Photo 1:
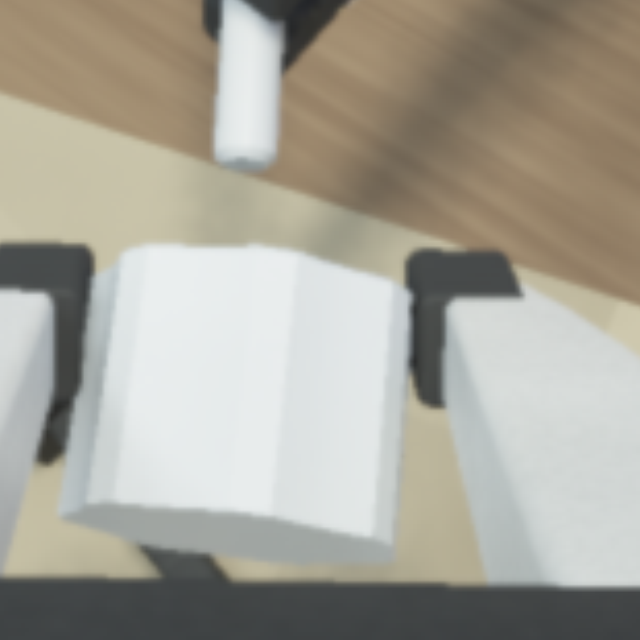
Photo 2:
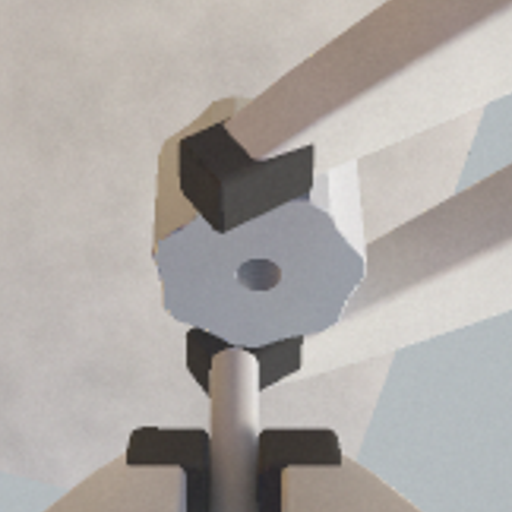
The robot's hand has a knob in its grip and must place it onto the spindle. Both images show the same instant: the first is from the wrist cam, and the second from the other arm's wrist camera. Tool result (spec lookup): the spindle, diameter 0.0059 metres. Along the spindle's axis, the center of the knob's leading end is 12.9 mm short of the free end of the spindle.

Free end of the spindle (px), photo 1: (244, 165)
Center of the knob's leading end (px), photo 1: (257, 291)
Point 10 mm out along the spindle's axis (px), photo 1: (238, 268)
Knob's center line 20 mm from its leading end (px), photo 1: (230, 522)
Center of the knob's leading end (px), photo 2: (258, 275)
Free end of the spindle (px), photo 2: (234, 358)
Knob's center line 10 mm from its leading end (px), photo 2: (257, 225)
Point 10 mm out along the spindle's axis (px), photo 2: (234, 300)
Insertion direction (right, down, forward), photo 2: [0.00, 0.72, -0.69]
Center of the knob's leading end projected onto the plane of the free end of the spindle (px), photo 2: (259, 349)
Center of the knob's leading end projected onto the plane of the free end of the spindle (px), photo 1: (264, 154)
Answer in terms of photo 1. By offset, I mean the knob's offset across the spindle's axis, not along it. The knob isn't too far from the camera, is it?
No, it isn't.
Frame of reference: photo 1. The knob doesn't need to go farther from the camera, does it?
Yes, it does.
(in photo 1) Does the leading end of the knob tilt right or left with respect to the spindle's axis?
Right
